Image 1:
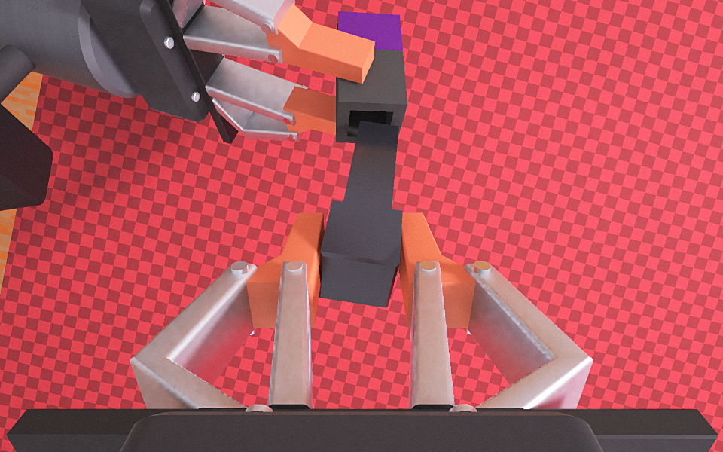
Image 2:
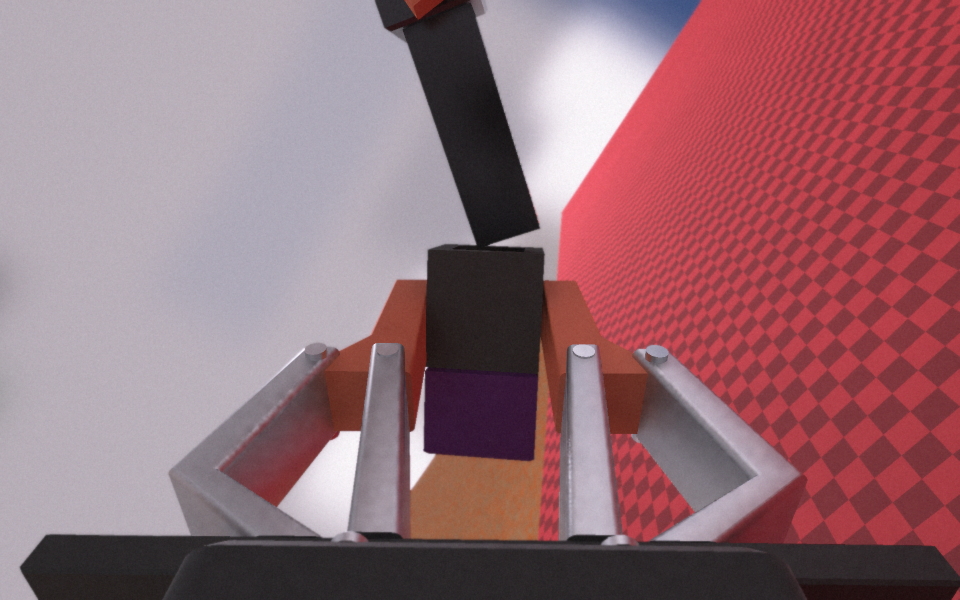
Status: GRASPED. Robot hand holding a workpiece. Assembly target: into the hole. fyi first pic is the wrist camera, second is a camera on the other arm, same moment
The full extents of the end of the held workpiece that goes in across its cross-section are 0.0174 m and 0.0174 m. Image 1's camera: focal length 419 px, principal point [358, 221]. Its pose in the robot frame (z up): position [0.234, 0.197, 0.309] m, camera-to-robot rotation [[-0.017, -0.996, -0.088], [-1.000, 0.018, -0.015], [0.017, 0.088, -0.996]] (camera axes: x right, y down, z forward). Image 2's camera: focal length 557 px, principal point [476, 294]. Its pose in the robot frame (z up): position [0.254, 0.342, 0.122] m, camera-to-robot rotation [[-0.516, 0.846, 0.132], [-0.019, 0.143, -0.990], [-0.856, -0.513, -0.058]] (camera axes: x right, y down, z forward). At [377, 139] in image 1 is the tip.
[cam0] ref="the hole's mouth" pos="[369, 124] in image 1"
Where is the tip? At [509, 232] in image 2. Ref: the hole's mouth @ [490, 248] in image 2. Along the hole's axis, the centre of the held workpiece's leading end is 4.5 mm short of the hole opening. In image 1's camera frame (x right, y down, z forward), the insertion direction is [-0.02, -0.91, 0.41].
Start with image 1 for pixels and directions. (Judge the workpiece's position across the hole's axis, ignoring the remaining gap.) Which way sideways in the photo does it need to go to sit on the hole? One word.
left

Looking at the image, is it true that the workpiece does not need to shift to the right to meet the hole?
Yes

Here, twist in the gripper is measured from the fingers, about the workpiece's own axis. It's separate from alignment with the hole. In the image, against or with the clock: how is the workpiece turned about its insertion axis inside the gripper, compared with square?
with the clock

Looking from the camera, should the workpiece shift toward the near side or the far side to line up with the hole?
Near side

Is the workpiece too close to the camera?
No.

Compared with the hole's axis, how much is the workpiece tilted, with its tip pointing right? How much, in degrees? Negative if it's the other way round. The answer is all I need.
6.6

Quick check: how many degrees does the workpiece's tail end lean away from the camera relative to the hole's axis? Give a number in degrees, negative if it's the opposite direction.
-21.1

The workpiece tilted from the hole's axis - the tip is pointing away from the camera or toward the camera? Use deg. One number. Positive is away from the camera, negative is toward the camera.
21.1
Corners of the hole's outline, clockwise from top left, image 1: [350, 110], [393, 111], [387, 137], [347, 136]
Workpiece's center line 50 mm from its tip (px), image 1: [365, 215]
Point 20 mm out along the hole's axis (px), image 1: [371, 162]
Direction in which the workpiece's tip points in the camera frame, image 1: [0.11, -0.71, 0.70]
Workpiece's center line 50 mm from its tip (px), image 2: [449, 48]
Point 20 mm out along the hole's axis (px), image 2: [492, 174]
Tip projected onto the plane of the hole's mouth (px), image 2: [508, 248]
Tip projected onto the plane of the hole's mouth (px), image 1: [376, 131]

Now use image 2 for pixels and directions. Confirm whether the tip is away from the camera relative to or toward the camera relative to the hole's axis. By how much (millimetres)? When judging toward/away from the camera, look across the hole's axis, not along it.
Away, 3.6 mm

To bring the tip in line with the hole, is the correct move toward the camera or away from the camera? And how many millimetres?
Toward, 3.6 mm
